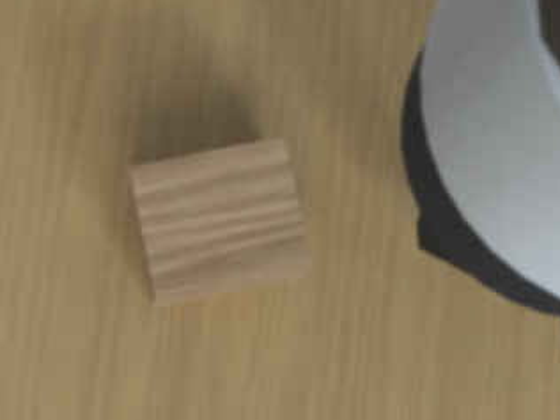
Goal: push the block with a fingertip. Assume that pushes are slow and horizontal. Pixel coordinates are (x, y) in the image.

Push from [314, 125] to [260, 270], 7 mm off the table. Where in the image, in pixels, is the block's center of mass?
[216, 224]

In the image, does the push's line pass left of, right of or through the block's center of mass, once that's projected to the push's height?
Right of it

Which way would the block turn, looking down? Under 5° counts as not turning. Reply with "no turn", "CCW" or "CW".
CW
